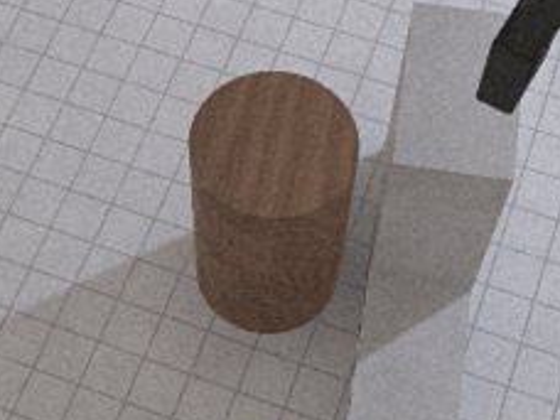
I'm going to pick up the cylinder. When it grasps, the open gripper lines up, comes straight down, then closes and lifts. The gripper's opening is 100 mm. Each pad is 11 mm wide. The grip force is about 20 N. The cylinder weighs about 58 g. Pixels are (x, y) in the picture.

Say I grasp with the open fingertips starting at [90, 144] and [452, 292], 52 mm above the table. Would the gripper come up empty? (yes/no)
no
